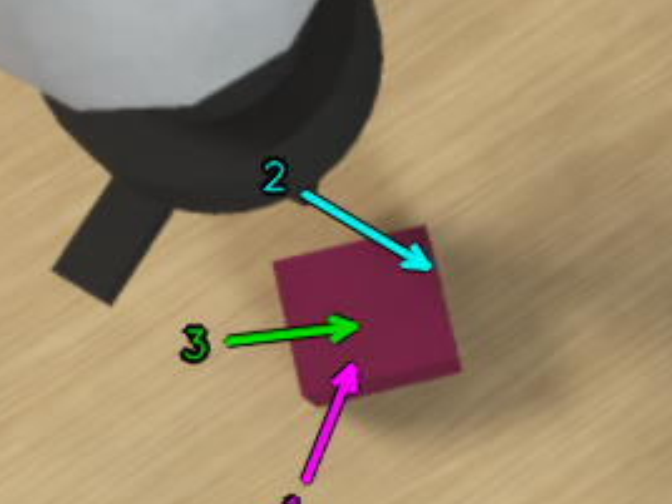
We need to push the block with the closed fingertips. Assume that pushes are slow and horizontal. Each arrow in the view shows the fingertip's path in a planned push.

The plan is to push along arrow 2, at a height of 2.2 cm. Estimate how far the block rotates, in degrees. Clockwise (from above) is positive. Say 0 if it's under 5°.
27
